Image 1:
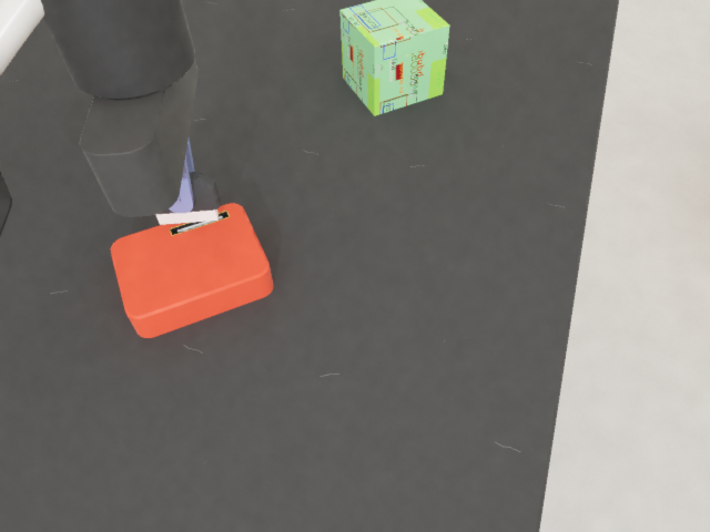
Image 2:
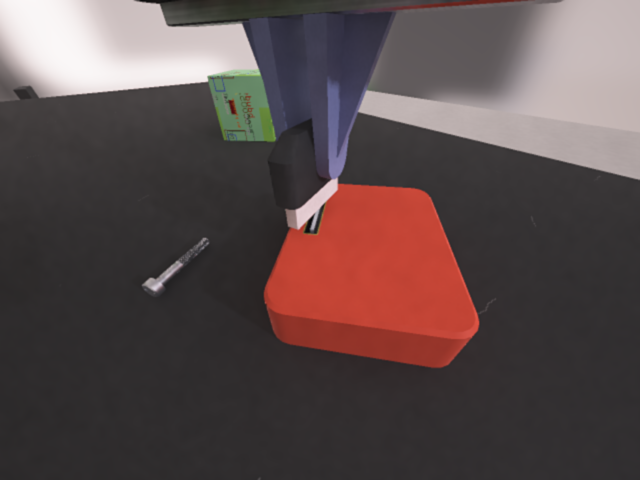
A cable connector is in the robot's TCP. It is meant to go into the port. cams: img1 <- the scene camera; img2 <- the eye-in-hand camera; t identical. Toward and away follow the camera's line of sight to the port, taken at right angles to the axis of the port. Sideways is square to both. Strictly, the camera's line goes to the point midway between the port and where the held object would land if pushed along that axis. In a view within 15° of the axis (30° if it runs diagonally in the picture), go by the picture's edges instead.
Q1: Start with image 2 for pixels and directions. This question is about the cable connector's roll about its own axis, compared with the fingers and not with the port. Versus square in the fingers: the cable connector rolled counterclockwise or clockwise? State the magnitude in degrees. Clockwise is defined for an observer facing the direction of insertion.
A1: 0°
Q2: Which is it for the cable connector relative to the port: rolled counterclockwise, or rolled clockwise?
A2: Clockwise
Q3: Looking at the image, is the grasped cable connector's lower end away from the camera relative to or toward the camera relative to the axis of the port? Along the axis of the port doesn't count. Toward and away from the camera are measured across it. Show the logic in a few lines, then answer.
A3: Image 2: leading end at [315, 206], port at [317, 209]
Image 1: leading end at [189, 219], port at [199, 222]
Let g be the gap along the axis, d the offset away from image 2's camera, and s the offset to the right in image 2
s ≈ -0.8 mm
In image 2 it looks 1.5 mm out along the axis: 0.83 g + 0.56 d = 1.5
In image 1 it looks -4.9 mm across the axis (right is positive): 0.98 d + 0.22 s = -4.9
Solving: g = 5.1 mm, d = -4.8 mm
So: Toward
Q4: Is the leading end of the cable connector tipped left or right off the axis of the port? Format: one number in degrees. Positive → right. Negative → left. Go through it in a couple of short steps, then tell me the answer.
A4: Leading end at [315, 206]
30 mm back along its center line: [311, 131]
If it were straight, that would be at [313, 131]
The difference has a component of 2.0 px left
At about 2.97 px/mm, that's 2.0 / 2.97 = 0.7 mm
Its top leans asin(0.7 / 30) = 1° that way, so its leading end points right
So: 1
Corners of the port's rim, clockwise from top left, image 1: [170, 229], [226, 211], [229, 216], [172, 235]
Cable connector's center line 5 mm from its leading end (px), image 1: [187, 213]
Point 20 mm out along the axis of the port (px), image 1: [191, 198]
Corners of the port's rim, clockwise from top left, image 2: [317, 190], [328, 191], [316, 234], [303, 233]
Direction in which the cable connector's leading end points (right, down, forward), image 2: [0.04, 0.77, 0.64]
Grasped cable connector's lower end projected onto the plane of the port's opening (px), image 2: [315, 216]
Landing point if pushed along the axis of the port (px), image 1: [191, 225]
